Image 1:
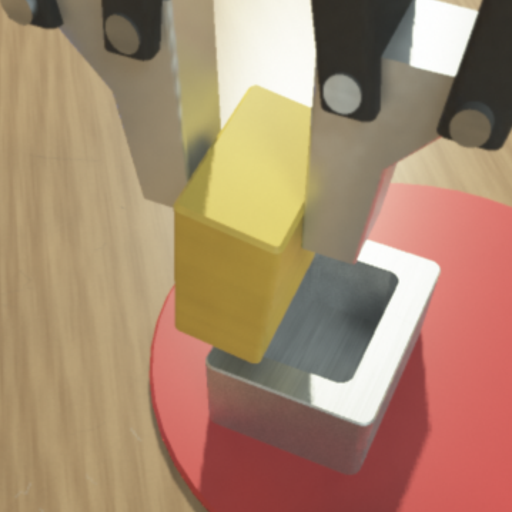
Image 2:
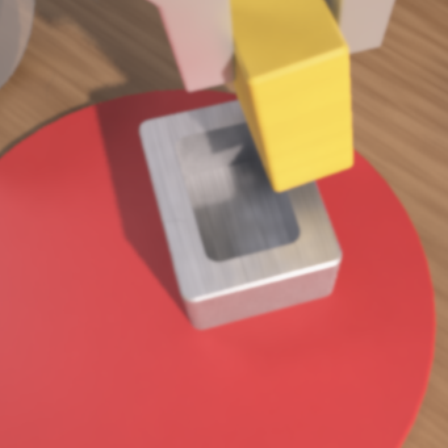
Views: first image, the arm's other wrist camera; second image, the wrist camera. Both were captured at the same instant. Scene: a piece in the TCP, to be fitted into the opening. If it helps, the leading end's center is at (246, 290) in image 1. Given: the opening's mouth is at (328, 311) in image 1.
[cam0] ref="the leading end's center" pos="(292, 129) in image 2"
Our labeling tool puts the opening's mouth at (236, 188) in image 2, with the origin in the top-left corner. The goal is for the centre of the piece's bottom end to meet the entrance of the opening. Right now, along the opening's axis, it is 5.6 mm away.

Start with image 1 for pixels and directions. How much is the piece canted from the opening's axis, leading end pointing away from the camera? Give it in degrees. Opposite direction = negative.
8
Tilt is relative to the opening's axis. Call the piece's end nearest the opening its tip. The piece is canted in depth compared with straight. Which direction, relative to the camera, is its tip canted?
Away from the camera
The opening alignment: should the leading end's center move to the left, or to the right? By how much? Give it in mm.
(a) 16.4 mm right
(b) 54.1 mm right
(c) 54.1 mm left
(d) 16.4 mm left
a
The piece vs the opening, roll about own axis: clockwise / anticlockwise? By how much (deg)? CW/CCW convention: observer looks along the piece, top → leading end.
anticlockwise, 1 degree
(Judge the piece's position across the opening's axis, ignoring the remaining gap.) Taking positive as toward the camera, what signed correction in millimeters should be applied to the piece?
-1.9 mm
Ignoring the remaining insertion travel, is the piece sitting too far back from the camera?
No.
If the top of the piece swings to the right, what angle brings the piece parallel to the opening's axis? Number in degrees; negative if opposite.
-5
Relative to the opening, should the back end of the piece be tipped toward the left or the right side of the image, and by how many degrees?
Toward the left side, 5 degrees
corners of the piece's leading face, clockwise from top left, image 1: (238, 224), (311, 255), (255, 363), (177, 328)
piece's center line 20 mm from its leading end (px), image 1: (257, 215)
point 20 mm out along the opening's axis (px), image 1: (342, 229)
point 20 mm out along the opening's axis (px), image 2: (231, 130)
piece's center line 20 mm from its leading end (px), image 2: (280, 58)
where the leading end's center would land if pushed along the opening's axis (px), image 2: (291, 145)
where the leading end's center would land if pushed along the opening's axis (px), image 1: (246, 311)
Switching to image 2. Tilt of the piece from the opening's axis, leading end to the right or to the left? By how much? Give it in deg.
right, 9 degrees
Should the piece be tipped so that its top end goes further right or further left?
right
